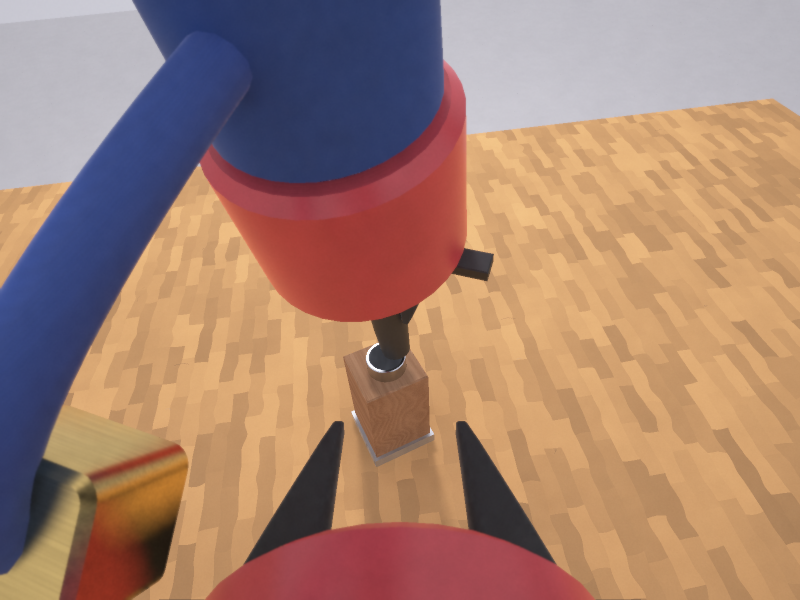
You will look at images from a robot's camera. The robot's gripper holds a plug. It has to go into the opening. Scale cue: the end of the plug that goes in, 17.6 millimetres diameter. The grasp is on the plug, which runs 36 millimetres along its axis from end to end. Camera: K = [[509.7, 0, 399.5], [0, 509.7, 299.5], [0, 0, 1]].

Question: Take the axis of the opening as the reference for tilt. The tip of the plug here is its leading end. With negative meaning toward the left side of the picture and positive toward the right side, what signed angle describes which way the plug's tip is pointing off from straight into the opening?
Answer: +5°
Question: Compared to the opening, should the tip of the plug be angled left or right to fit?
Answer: Left.
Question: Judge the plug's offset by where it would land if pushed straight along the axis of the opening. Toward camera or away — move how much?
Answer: 3 mm toward the camera.
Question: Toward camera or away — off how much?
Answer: 3 mm away from the camera.
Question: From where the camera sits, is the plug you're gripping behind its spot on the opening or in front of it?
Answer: Behind
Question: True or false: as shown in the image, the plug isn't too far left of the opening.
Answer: True
